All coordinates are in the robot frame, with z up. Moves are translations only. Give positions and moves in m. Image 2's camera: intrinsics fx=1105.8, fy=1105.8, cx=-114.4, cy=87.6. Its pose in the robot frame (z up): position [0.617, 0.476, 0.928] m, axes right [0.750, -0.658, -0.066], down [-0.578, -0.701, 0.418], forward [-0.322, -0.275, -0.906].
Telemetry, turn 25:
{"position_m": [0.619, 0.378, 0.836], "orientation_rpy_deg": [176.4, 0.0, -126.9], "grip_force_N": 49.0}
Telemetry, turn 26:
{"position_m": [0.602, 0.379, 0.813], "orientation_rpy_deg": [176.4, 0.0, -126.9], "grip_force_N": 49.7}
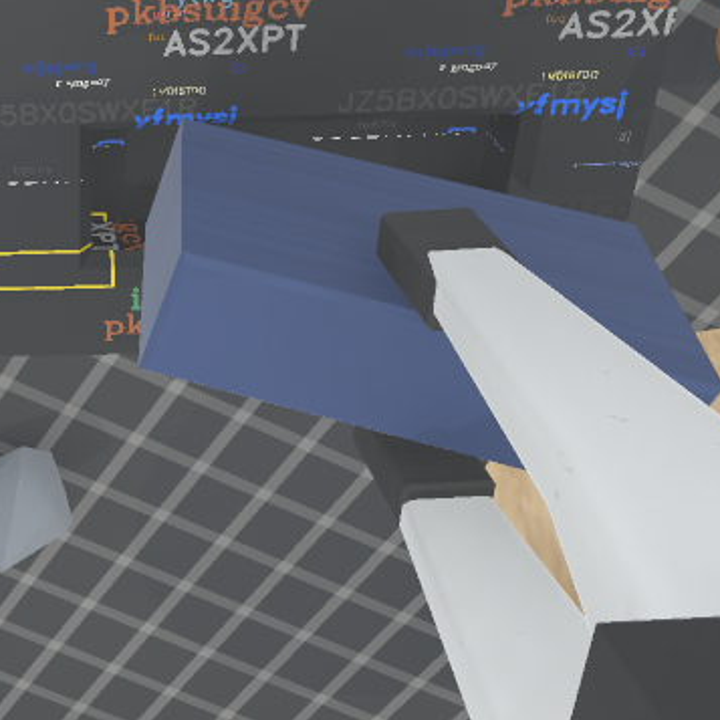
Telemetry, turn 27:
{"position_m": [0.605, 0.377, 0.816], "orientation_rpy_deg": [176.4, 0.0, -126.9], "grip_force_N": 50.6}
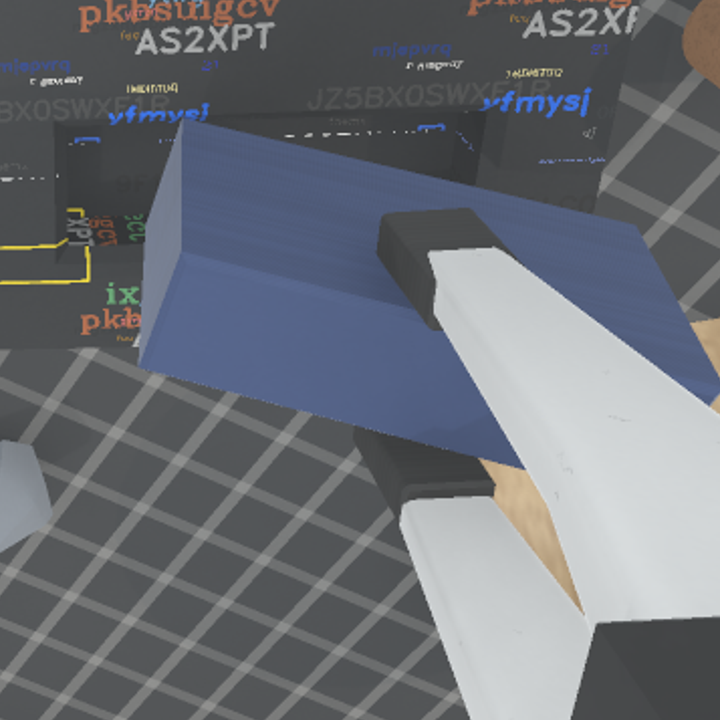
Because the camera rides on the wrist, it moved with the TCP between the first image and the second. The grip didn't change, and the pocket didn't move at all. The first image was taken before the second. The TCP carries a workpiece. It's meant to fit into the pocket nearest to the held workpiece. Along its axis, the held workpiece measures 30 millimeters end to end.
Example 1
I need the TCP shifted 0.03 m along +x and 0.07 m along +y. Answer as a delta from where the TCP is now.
[0.030, 0.070, 0.000]
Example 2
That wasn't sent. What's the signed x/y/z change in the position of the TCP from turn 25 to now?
[-0.014, -0.001, -0.020]
